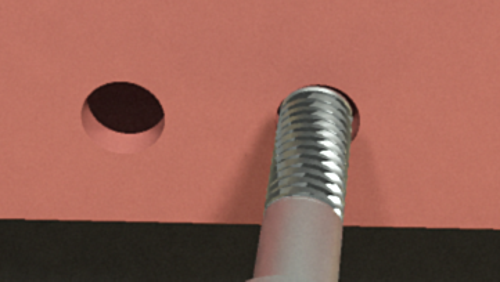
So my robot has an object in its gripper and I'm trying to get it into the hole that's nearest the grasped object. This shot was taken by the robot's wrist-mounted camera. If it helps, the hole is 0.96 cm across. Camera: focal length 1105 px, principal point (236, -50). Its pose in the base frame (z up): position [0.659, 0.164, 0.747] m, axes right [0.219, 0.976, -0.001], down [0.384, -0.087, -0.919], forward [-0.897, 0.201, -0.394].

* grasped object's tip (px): (316, 111)
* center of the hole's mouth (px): (317, 121)
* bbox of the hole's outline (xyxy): [275, 84, 360, 157]
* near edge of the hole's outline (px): (315, 84)
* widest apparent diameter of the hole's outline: 85 px
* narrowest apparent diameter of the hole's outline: 72 px
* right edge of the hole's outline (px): (360, 119)
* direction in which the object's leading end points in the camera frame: [0.14, -0.58, 0.80]
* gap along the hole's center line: 3.9 mm
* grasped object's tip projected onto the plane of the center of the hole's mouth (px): (315, 92)
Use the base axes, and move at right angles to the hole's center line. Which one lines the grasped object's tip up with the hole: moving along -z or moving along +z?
-z
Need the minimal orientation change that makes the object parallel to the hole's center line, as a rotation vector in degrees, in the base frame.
[-3, -12, 6]
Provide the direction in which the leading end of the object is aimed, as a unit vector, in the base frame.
[-0.91, 0.35, 0.22]
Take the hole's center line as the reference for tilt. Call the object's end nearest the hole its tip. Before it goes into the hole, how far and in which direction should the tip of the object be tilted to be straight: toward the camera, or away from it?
12° away from the camera
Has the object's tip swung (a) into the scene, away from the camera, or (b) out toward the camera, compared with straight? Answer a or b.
b
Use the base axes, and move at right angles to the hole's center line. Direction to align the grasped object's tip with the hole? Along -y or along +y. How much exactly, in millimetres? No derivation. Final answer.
0.3 mm +y
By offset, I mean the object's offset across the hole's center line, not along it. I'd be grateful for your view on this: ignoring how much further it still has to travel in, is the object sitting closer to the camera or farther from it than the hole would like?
closer
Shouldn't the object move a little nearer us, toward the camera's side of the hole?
No
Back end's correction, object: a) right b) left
a
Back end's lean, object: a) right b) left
b
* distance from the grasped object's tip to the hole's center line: 3.7 mm
